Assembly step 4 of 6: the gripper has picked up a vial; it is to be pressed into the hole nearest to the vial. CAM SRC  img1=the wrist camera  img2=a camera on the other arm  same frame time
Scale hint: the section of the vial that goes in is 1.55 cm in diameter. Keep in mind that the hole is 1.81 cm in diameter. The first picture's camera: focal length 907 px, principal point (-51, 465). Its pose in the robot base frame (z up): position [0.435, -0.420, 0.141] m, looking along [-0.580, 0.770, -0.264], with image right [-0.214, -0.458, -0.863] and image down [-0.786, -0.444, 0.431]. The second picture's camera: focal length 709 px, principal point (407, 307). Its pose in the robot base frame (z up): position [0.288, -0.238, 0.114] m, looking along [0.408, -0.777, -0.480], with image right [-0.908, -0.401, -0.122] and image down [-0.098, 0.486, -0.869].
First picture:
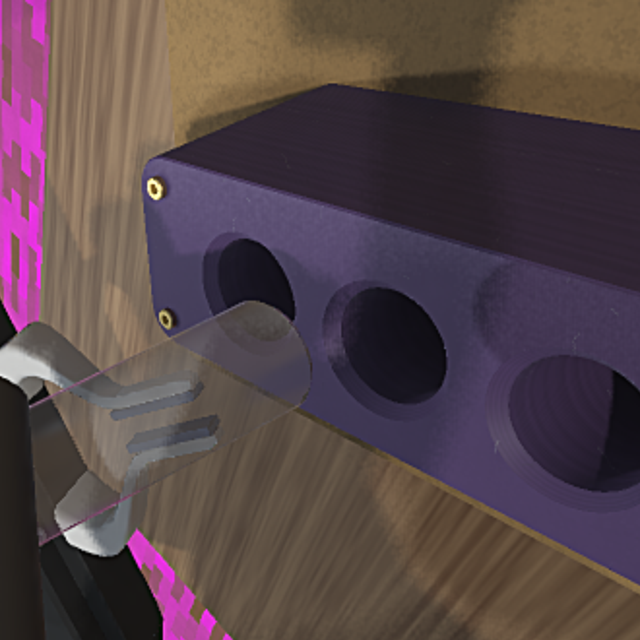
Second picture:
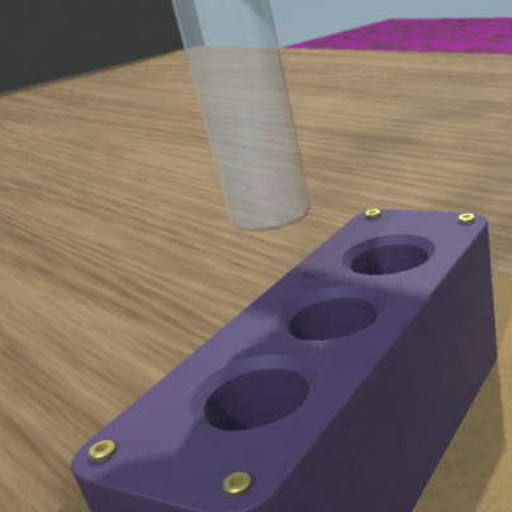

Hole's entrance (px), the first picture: (381, 352)
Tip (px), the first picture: (271, 353)
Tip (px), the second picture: (272, 216)
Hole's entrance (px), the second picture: (331, 311)
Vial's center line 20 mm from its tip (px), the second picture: (247, 112)
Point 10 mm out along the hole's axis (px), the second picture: (322, 266)
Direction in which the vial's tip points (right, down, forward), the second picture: [0.13, 0.87, 0.48]
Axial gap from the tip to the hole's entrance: 2.00 cm
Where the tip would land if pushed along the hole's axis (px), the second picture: (293, 307)
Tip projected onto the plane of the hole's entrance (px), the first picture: (384, 295)
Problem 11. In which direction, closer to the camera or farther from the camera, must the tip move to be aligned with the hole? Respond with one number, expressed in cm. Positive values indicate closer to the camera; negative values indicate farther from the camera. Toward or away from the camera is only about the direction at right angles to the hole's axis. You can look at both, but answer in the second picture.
0.51
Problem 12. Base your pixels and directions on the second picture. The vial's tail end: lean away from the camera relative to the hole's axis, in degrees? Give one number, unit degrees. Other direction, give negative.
0.0
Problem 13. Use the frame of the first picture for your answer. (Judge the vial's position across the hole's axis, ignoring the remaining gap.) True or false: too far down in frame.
False
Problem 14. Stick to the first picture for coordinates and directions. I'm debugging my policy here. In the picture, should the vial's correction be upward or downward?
Downward
